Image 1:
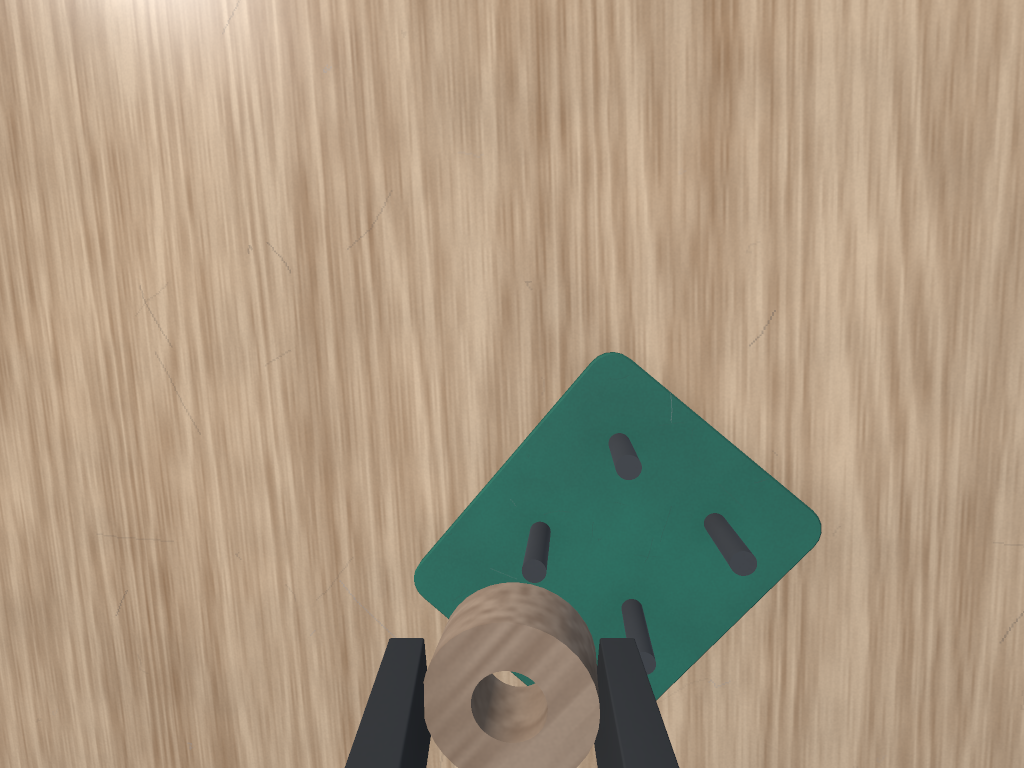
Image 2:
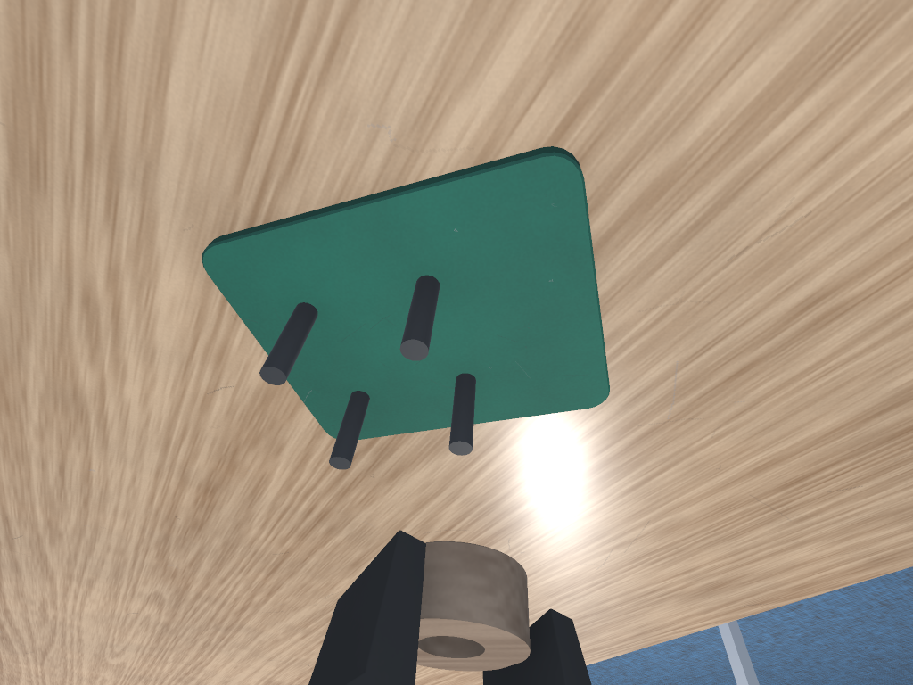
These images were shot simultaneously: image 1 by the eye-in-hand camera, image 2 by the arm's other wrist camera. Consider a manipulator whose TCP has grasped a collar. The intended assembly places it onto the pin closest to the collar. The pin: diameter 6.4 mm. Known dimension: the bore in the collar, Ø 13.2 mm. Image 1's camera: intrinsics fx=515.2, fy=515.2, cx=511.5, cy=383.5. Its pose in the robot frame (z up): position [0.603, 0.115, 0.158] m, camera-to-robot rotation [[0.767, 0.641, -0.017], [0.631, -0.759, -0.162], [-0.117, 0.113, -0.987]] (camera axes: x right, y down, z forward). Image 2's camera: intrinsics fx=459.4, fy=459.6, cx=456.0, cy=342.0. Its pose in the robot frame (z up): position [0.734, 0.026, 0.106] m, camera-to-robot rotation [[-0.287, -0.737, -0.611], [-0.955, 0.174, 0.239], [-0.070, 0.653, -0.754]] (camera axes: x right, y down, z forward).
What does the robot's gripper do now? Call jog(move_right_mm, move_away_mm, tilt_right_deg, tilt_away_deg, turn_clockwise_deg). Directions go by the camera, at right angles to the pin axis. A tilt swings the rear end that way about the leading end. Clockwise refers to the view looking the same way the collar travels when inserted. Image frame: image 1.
jog(0.6, -1.0, 0, 0, 0)
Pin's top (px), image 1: [534, 571]
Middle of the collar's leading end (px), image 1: [517, 655]
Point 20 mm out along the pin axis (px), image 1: [527, 614]
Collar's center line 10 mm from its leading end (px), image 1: [511, 691]
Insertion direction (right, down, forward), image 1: [0.12, -0.11, 0.99]
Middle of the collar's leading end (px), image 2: [456, 574]
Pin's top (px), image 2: [460, 448]
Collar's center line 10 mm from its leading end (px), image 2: [452, 625]
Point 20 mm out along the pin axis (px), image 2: [455, 517]
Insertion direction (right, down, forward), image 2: [0.07, -0.65, 0.75]
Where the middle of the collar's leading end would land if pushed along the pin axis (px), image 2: [464, 447]
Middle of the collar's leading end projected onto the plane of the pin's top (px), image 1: [531, 574]
